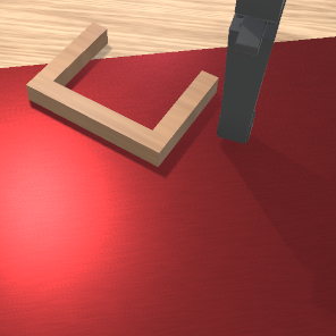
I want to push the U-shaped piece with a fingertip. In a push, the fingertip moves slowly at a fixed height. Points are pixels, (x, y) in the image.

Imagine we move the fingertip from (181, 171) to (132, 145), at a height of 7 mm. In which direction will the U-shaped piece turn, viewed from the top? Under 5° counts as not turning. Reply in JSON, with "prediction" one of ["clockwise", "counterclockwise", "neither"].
{"prediction": "clockwise"}
